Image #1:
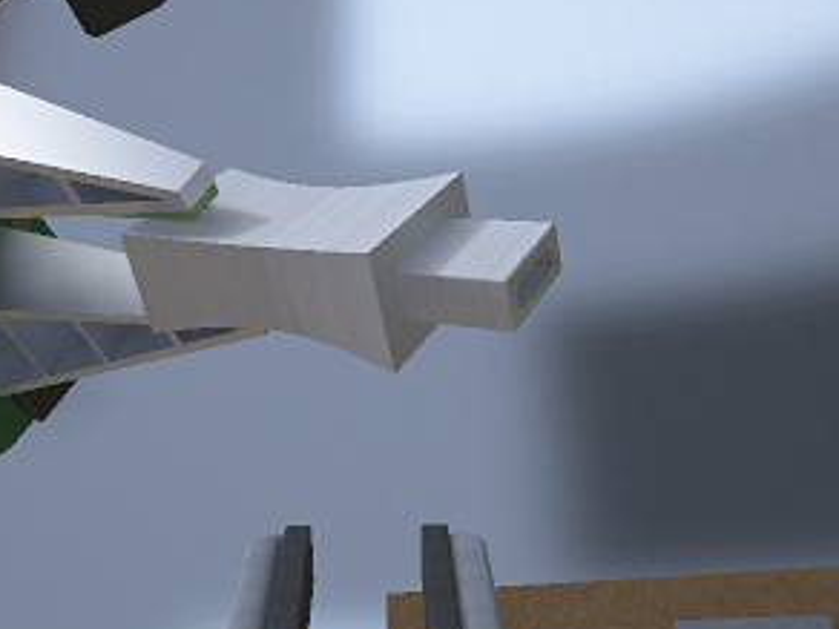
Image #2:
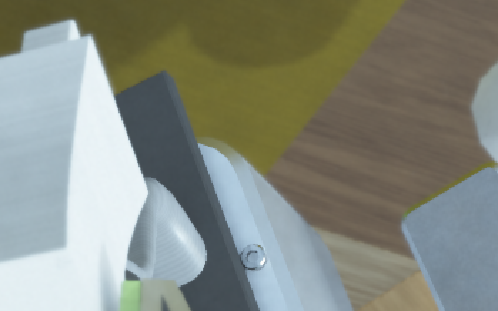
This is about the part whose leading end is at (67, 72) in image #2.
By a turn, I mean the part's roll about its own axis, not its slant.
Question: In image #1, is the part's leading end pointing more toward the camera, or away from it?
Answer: Toward

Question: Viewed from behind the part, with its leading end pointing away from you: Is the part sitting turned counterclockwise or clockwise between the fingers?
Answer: Counterclockwise

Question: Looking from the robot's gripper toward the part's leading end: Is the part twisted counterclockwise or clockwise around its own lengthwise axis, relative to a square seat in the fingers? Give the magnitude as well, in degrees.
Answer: Counterclockwise, 17 degrees

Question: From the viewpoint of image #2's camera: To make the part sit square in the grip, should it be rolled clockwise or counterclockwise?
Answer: Clockwise
